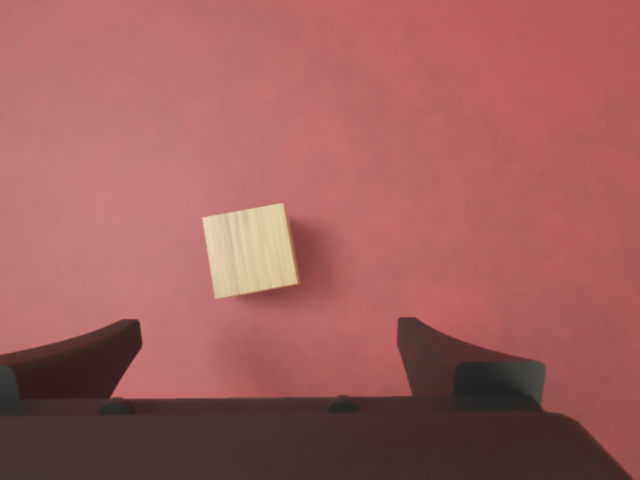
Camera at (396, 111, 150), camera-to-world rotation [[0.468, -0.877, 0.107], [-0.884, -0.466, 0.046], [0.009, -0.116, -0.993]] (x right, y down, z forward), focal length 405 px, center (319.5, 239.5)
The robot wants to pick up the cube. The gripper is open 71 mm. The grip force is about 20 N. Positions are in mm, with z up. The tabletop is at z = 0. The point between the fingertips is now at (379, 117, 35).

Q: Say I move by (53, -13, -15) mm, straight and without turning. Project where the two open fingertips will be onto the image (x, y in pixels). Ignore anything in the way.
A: (279, 200) and (496, 199)

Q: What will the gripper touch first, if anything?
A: The cube
